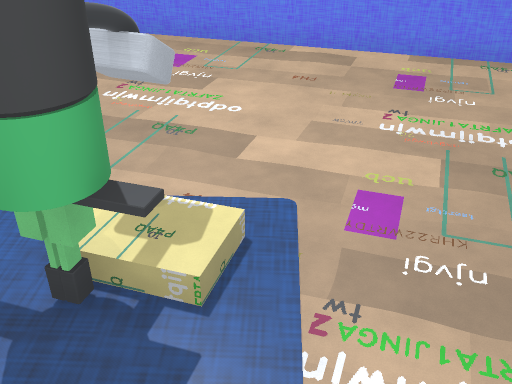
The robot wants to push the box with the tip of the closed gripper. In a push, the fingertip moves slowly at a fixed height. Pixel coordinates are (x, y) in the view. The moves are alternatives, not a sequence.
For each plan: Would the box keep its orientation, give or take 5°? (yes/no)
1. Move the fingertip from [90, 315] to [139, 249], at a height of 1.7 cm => yes
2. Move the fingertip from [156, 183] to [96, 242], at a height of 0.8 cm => no
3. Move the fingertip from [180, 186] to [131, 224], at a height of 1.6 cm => no
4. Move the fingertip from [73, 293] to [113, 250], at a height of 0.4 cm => no
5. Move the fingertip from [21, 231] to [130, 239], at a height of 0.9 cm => yes
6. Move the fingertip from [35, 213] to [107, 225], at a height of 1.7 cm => yes
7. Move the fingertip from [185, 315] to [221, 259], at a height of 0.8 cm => no
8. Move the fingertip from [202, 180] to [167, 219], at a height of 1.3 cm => yes
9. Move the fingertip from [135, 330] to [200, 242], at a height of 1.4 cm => no
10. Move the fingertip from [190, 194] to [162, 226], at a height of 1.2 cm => yes
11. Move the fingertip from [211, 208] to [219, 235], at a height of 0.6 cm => no
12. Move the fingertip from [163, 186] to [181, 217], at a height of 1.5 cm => no
